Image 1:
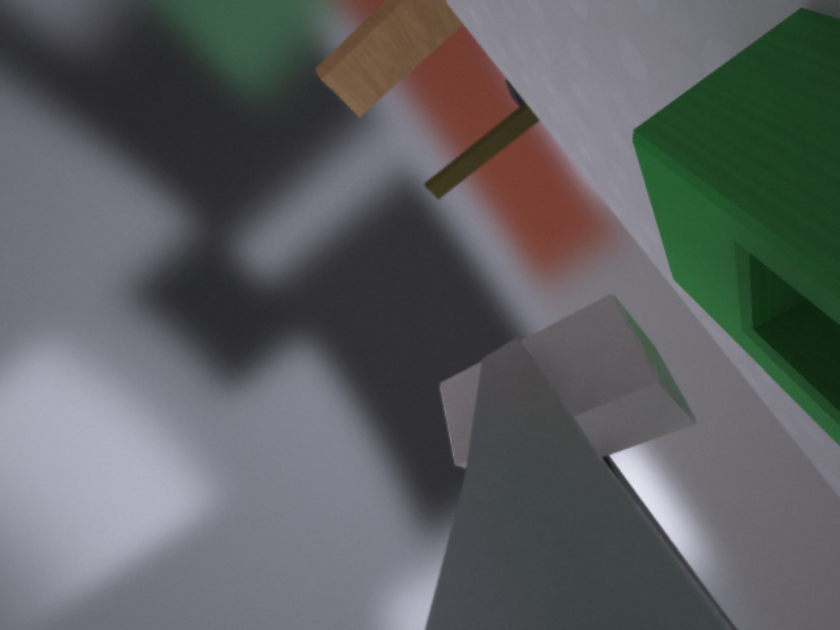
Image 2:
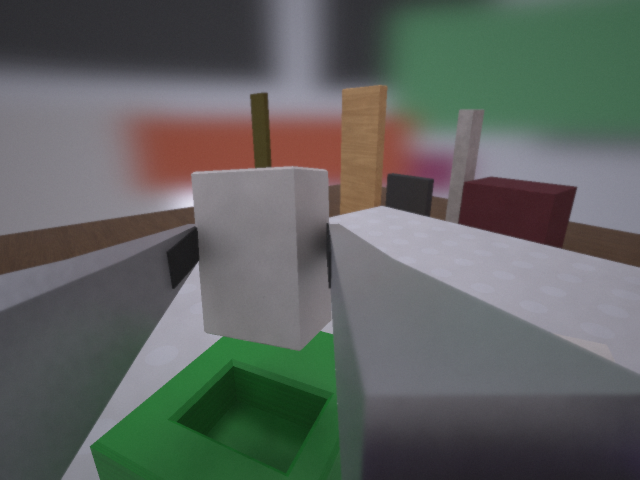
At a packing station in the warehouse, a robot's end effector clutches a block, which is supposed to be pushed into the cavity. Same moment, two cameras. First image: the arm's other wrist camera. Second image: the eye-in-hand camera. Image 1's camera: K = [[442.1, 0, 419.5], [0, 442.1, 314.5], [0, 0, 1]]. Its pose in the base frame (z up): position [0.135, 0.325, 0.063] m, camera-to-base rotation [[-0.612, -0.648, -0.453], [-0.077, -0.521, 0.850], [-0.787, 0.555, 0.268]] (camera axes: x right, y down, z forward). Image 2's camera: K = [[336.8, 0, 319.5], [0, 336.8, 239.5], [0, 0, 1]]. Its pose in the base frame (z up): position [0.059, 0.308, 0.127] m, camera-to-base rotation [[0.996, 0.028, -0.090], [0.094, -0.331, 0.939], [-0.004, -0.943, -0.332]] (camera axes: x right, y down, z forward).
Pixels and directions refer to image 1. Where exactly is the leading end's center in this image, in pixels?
[657, 360]

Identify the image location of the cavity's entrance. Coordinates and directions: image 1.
[794, 343]

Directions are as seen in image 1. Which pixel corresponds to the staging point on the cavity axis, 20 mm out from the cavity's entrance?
[716, 384]

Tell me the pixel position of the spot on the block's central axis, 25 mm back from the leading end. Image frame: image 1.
[576, 395]

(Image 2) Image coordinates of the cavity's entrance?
[254, 406]

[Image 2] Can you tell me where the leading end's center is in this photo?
[269, 327]

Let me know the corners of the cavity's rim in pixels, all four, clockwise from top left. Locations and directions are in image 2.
[175, 417], [232, 362], [327, 395], [285, 468]

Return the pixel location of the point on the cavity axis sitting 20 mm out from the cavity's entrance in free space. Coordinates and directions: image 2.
[250, 363]

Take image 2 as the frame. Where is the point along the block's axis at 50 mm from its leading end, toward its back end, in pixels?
[263, 200]

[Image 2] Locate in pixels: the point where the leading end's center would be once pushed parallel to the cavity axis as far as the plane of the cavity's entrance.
[273, 383]

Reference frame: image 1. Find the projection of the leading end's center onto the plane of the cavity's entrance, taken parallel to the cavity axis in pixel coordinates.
[754, 305]

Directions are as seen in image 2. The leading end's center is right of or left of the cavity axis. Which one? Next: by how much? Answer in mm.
right, 8 mm

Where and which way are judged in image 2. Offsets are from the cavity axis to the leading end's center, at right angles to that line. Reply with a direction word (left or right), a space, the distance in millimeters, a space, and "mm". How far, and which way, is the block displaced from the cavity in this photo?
right 8 mm

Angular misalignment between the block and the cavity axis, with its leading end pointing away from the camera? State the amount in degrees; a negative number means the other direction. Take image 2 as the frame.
-11

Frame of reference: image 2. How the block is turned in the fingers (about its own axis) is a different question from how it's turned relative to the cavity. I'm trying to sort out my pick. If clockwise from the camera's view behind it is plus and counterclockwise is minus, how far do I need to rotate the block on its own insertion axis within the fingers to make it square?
-24°

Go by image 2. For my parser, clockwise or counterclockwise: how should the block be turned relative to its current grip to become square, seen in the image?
counterclockwise

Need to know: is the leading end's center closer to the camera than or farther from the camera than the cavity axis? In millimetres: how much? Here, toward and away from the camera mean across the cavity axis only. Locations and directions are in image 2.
farther, 10 mm

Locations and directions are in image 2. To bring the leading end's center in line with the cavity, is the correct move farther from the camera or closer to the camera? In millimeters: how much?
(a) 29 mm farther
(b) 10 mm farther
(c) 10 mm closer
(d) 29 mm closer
c

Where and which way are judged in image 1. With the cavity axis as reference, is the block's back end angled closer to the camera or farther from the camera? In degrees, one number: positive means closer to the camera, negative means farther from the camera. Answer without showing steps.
-8

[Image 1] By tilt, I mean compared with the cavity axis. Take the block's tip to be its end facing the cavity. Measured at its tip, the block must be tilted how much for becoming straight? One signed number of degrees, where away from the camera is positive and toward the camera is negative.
+8°
